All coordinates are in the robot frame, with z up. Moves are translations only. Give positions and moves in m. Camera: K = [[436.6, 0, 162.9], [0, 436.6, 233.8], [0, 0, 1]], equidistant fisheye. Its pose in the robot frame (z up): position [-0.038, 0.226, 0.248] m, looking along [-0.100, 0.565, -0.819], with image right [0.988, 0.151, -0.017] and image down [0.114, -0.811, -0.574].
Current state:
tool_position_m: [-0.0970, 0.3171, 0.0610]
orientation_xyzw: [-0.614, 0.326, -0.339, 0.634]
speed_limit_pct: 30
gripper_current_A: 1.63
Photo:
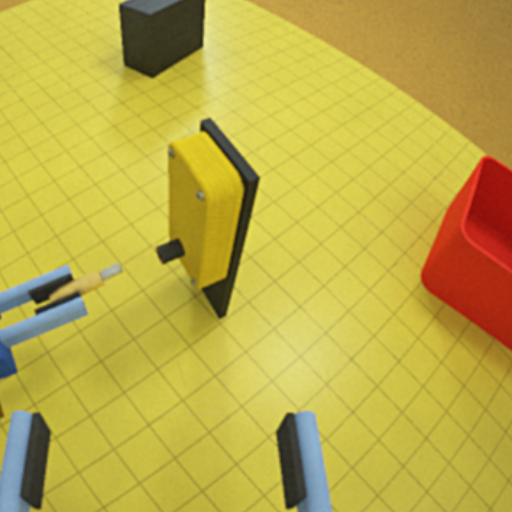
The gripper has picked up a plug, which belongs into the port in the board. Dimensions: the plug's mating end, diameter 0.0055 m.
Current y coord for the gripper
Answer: 0.3171
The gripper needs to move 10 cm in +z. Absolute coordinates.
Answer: [-0.0970, 0.3171, 0.1610]
